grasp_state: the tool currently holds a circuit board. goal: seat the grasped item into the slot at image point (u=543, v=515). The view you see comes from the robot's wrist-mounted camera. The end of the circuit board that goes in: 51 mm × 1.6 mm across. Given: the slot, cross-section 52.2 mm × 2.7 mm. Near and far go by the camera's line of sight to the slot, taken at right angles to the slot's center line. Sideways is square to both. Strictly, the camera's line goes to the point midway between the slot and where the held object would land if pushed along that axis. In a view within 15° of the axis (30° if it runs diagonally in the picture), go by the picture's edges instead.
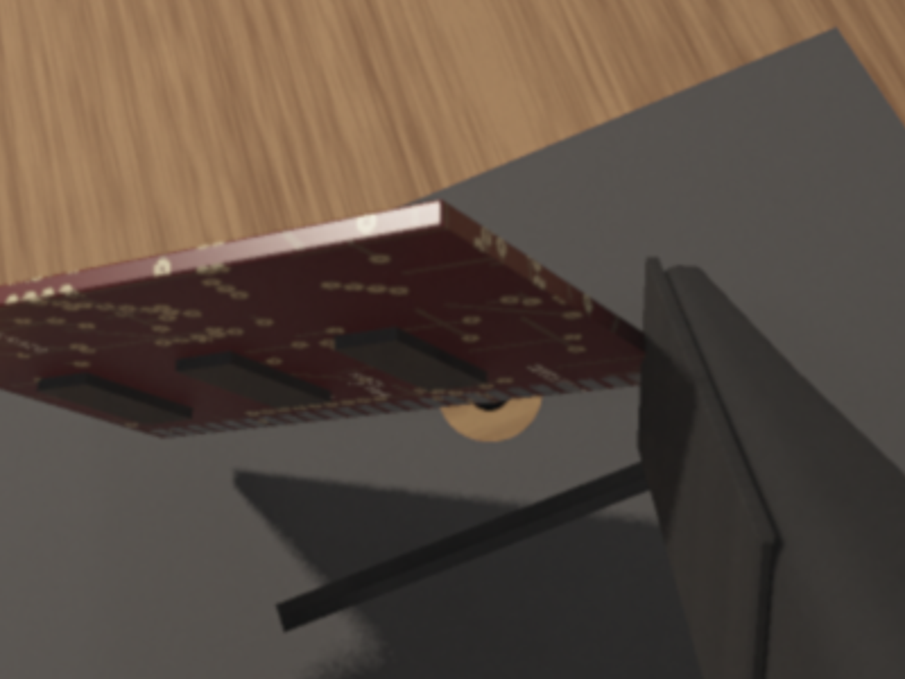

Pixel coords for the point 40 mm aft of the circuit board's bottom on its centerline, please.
(116, 286)
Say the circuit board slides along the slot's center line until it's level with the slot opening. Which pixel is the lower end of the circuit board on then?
(425, 450)
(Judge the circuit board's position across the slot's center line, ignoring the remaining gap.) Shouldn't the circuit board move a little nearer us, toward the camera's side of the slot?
Yes
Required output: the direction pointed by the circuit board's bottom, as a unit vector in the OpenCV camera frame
[0.57, 0.37, 0.74]
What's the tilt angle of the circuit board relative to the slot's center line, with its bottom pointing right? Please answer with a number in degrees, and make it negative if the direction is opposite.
19
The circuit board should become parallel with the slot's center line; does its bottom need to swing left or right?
left
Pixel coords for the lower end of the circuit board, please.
(398, 403)
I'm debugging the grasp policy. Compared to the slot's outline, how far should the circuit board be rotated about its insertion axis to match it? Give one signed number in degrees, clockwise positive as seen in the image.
-21°
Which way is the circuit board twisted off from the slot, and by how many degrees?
Clockwise, 21°
